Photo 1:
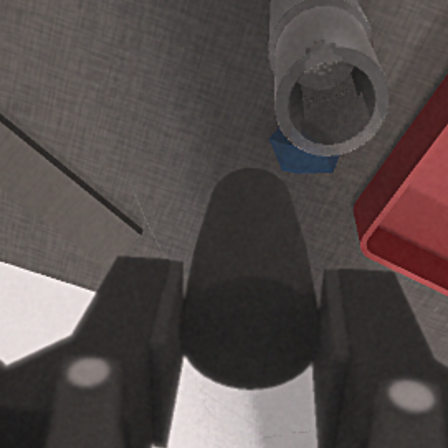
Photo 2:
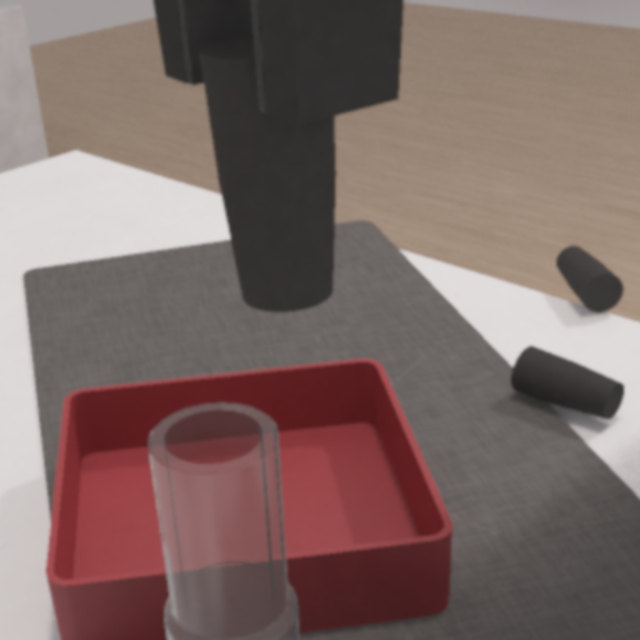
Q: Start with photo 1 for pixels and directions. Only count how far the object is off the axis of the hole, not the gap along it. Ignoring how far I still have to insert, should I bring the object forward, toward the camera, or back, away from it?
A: I should bring it forward.
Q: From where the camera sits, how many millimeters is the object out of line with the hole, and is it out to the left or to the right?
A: 19.1 mm, to the left
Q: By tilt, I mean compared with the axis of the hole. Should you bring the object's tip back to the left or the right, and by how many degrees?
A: The right, 1.9°
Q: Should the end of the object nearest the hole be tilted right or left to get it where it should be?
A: right
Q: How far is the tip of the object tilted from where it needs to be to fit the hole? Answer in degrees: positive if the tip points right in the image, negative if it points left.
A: -1.9°
